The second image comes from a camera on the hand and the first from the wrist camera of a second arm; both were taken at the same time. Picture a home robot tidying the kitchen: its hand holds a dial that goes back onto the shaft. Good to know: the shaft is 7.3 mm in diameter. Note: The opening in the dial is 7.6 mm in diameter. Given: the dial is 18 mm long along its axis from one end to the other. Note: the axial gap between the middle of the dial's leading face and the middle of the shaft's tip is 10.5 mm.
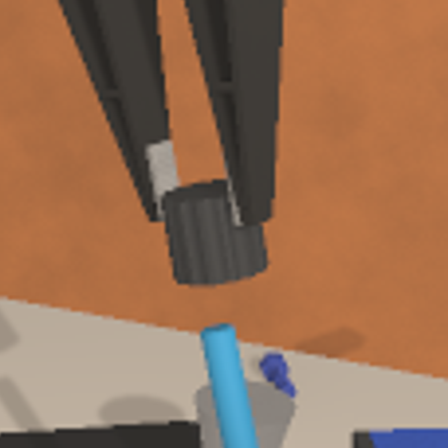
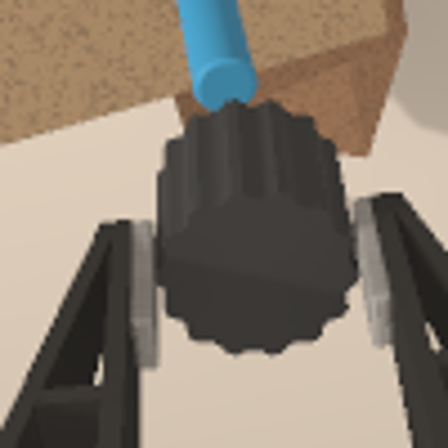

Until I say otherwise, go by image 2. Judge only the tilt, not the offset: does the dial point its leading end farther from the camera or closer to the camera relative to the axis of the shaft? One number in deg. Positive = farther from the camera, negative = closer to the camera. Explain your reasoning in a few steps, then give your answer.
If it were straight, the dial would be seen about 35° from end-on
It's seen about 33° from end-on
Its back end leans 35 - 33 = 2° closer to the camera, so its leading end points farther from the camera
So: 2

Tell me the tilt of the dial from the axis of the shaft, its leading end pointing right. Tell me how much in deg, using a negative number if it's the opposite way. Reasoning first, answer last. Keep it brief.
Leading end at x=249, y=178
10 mm back along its center line: x=253, y=231
If it were straight, that would be at x=261, y=233
The difference has a component of 7.6 px left
At about 9.72 px/mm, that's 7.6 / 9.72 = 0.8 mm
Its back end leans asin(0.8 / 10) = 5° that way, so its leading end points right
So: 5

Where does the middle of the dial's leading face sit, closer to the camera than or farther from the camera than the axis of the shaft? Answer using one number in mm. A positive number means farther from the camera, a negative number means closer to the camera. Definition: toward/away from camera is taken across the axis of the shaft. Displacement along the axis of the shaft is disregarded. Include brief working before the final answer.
Image 2: leading end at x=249, y=178, shaft at x=226, y=88
Image 1: leading end at x=221, y=271, shaft at x=216, y=327
Let g be the gap along the axis, d the offset away from image 2's camera, and s the offset to the right in image 2
s ≈ 0.3 mm
In image 2 it looks 10.1 mm out along the axis: 0.52 g + 0.85 d = 10.1
In image 1 it looks 11.2 mm out along the axis: 0.98 g + 0.16 d + 0.14 s = 11.2
Solving: g = 10.5 mm, d = 5.5 mm
So: 5.5
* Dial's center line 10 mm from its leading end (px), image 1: x=213, y=226
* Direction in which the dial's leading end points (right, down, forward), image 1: [0.17, 0.98, 0.09]
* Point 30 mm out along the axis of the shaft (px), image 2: x=261, y=248
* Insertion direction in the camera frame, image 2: [-0.10, -0.55, 0.83]
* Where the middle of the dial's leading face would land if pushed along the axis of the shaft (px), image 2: x=237, y=127
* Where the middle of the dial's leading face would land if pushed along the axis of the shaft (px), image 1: x=231, y=320

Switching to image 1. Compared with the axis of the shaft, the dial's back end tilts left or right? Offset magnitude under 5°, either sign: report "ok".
ok

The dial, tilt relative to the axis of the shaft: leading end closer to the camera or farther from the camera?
Farther
